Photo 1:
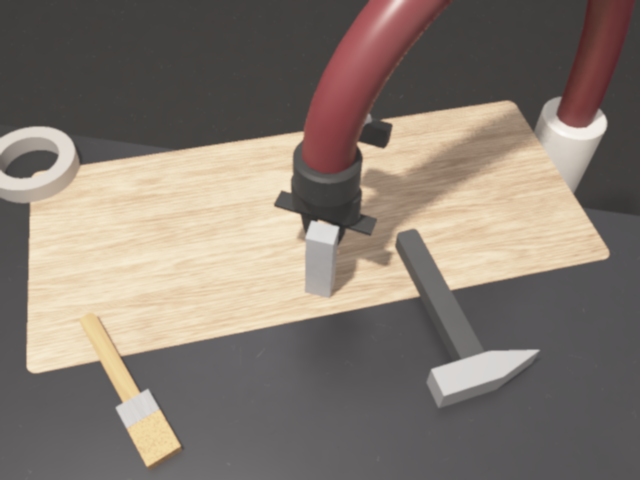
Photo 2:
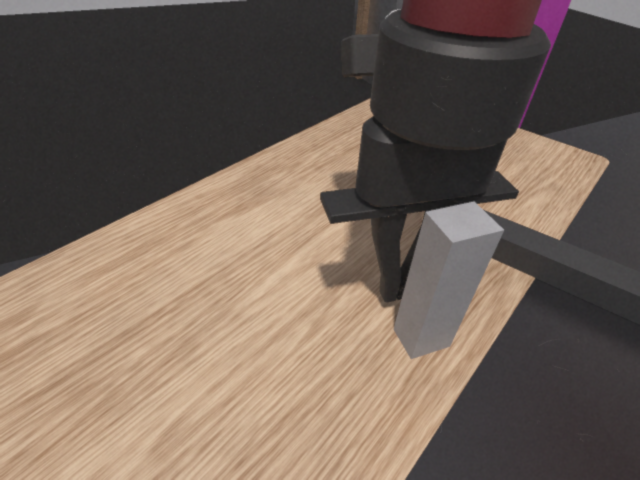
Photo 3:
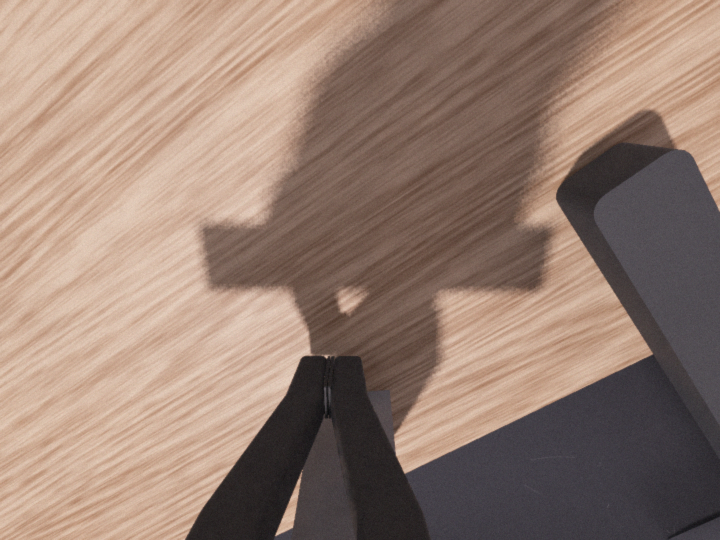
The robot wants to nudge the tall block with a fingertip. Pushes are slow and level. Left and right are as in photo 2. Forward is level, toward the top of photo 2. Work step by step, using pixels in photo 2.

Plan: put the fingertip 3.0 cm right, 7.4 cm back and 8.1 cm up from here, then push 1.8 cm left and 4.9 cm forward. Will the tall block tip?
Center of mass: [439, 288]
Path: [521, 306] to [452, 230]
The push is 9.4 cm up, and the edge of the base is 1.2 cm past the center of mass.
Tipping takes table friction over about 0.1, and most tables have more.
Answer: Yes
